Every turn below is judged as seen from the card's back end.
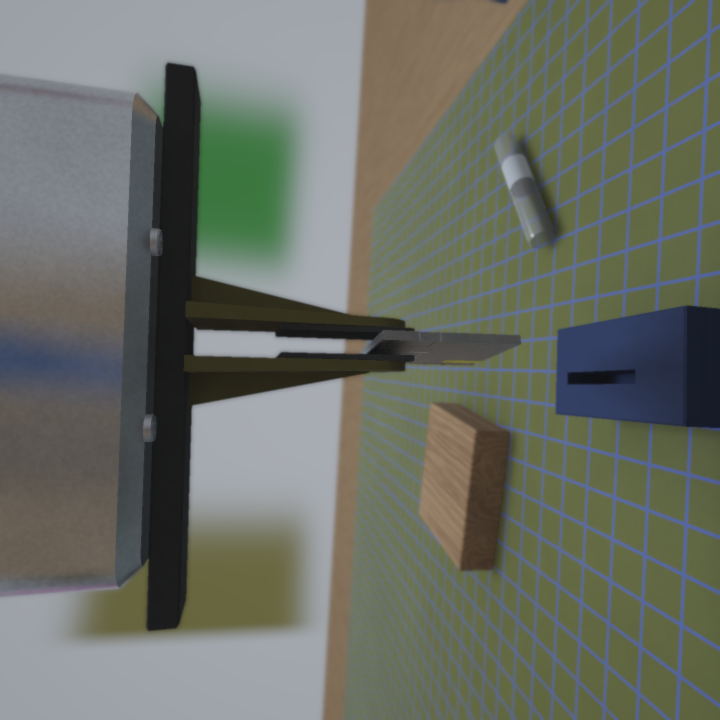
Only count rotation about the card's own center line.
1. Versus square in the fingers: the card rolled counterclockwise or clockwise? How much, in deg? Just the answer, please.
9° counterclockwise
